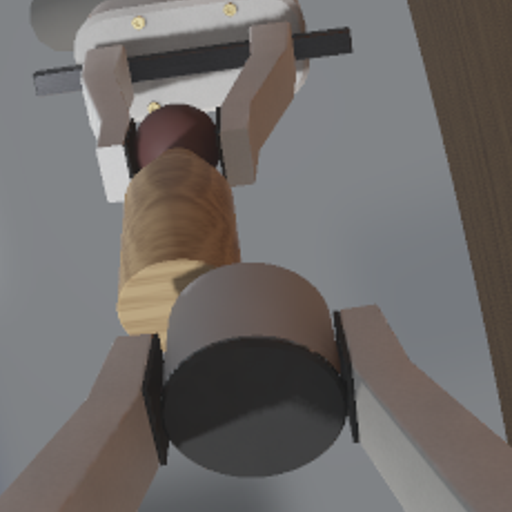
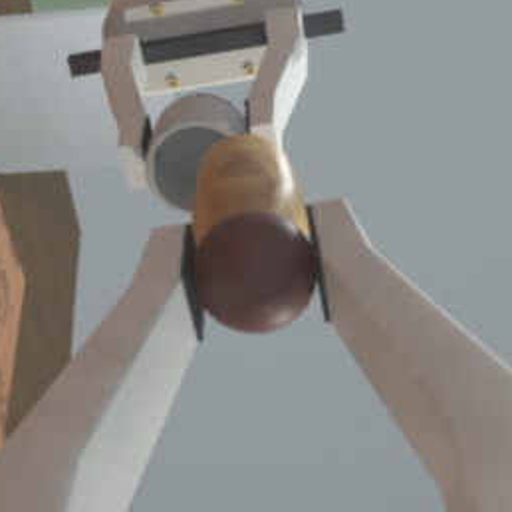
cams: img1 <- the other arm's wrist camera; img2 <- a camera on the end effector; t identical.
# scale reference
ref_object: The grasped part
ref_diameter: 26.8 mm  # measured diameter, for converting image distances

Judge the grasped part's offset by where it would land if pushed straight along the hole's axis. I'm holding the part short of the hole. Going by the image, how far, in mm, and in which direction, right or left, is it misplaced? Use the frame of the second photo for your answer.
14 mm, right
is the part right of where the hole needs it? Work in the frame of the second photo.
yes
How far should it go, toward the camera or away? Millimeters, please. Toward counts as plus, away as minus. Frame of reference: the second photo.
-3 mm
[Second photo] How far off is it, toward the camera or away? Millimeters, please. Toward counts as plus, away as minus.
+3 mm
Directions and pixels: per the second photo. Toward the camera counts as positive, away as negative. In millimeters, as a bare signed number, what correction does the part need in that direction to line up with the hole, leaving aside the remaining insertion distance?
-3
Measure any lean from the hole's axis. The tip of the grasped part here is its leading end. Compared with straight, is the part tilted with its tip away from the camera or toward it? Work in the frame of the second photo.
It's tilted with its tip away from the camera.
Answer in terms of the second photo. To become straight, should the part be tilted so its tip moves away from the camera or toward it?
It should be tilted so its tip moves toward the camera.
